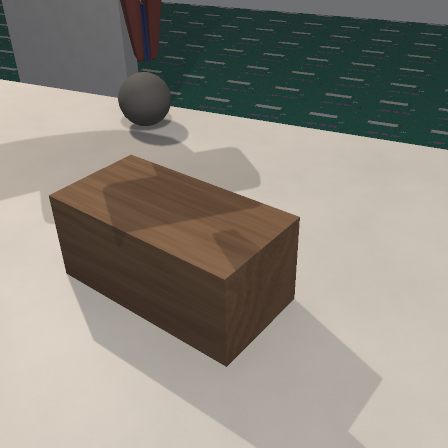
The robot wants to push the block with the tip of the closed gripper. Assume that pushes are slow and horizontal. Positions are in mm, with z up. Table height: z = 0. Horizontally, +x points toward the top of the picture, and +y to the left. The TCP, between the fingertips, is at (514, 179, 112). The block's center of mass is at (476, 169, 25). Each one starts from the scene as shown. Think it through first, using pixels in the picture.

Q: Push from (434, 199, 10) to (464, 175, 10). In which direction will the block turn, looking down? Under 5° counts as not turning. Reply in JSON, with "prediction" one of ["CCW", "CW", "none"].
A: Center of mass: (172, 247)
Path: (104, 328) to (160, 286)
Looking along the push, its line passes 2 mm right of the center of mass.
That leaves almost no lever to turn it.
Answer: {"prediction": "none"}

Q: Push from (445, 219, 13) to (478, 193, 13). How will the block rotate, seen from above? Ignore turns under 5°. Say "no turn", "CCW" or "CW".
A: Center of mass: (172, 247)
Path: (65, 307) to (129, 264)
Looking along the push, its line passes 21 mm left of the center of mass.
Pushing on the left turns it clockwise.
Answer: CW

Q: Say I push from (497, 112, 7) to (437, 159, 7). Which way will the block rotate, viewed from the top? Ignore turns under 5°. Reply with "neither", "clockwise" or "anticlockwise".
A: Center of mass: (172, 247)
Path: (277, 250) to (190, 326)
Looking along the push, its line passes 31 mm left of the center of mass.
Pushing on the left turns it clockwise.
Answer: clockwise
